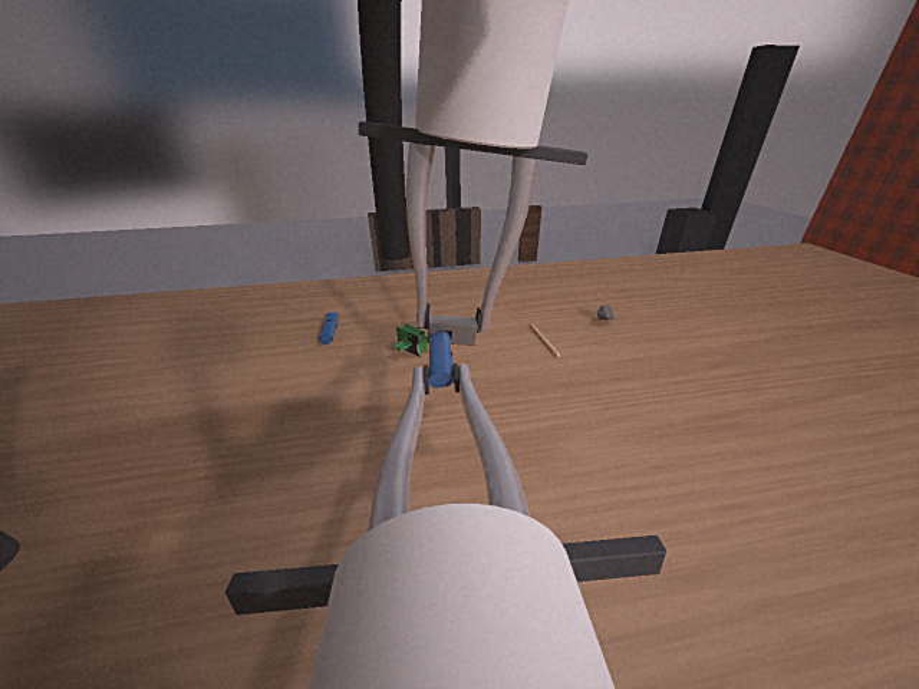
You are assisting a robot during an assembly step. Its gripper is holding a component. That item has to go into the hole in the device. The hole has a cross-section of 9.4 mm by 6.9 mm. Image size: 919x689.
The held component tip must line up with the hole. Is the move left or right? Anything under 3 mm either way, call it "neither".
Right
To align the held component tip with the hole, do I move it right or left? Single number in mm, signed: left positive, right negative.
-3.9
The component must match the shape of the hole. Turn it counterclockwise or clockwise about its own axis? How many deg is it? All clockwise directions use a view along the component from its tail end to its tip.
Hard to tell from this view: probably between 36° clockwise and 4° clockwise. A closer look or another angle would help.
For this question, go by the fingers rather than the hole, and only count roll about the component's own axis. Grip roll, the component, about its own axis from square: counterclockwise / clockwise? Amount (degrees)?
Hard to tell from this view: probably between 5° clockwise and 26° counterclockwise. I'd look again from closer, or from another side.
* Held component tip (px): (439, 335)
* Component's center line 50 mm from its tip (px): (441, 373)
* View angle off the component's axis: 26°
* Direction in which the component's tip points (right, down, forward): [-0.07, -0.46, 0.89]
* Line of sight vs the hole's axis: 25°
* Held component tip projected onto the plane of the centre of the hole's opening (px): (439, 335)
